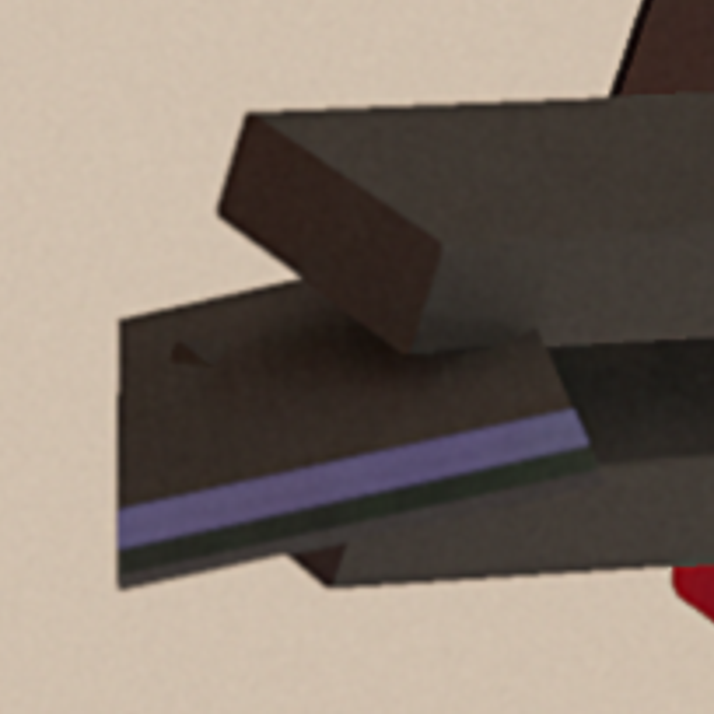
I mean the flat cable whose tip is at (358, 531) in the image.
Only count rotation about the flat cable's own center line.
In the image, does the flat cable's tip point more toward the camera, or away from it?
toward

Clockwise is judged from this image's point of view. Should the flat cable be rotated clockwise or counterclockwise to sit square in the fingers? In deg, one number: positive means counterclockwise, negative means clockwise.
-29
